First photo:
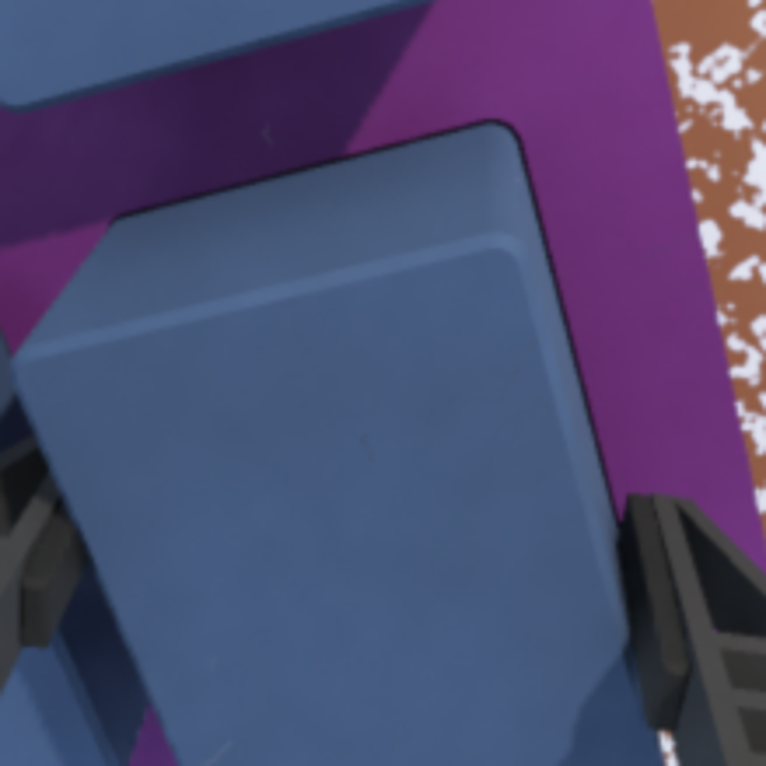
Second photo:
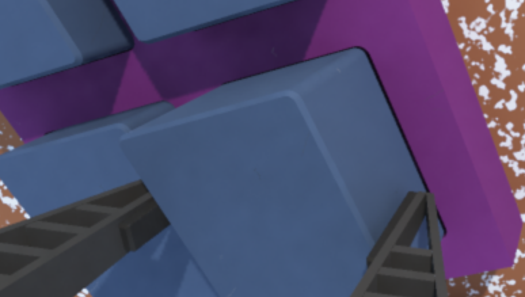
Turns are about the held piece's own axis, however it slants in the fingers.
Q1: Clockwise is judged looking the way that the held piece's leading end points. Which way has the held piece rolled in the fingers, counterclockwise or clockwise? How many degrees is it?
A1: 22.7 deg counterclockwise
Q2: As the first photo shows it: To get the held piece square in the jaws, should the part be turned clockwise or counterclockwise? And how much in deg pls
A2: 22.7 deg clockwise
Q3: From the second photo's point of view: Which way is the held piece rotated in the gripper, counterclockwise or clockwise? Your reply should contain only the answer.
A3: counterclockwise
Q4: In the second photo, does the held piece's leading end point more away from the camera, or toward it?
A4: away
